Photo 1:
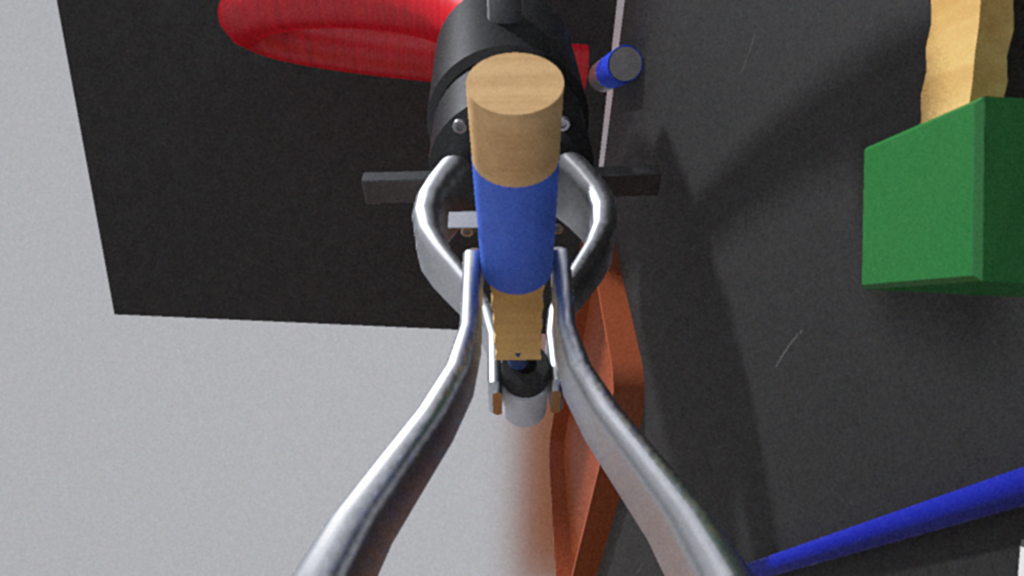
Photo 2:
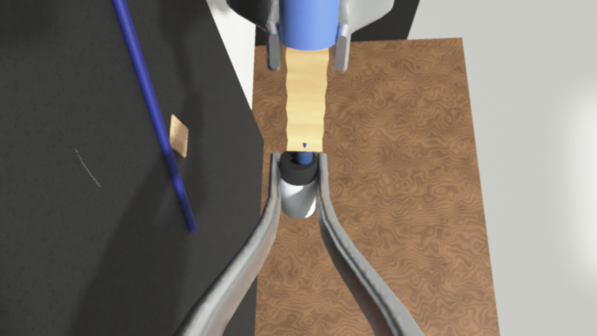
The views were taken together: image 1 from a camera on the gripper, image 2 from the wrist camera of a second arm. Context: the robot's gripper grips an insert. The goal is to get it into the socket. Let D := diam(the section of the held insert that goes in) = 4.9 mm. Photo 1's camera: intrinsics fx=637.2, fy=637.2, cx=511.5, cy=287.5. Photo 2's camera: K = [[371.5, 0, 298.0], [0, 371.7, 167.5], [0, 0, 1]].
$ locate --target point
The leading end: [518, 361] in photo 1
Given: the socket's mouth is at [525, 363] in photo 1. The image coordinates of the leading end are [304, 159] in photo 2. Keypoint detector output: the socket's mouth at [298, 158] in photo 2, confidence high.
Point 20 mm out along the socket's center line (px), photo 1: [526, 316]
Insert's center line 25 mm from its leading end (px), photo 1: [517, 303]
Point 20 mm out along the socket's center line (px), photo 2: [298, 104]
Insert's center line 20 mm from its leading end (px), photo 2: [305, 103]
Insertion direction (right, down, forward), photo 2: [0.00, 0.72, 0.69]
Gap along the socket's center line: 0.2 mm
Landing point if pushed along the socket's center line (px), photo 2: [304, 159]
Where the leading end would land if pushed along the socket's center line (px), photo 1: [518, 361]
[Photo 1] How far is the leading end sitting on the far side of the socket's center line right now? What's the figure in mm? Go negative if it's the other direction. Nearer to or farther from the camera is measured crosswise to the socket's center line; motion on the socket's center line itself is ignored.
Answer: 0.5
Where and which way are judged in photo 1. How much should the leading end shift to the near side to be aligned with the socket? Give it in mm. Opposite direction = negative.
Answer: 0.5
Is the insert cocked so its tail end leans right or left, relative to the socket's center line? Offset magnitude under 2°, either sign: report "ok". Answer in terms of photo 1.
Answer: ok
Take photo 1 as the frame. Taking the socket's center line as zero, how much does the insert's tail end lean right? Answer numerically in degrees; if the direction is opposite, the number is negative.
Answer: -1
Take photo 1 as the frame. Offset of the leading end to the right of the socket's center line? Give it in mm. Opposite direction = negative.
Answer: -1.8
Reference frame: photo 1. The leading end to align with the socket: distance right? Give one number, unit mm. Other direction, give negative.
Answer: 1.8
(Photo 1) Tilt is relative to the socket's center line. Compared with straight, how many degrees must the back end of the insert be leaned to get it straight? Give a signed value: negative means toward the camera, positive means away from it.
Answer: +2°
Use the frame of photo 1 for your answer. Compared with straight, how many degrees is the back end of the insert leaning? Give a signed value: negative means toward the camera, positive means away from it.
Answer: -2°
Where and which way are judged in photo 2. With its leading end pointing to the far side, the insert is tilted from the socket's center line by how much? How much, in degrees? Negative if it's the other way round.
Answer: -2
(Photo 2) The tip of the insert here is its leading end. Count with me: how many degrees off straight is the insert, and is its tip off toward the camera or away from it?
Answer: 2 degrees, toward the camera.
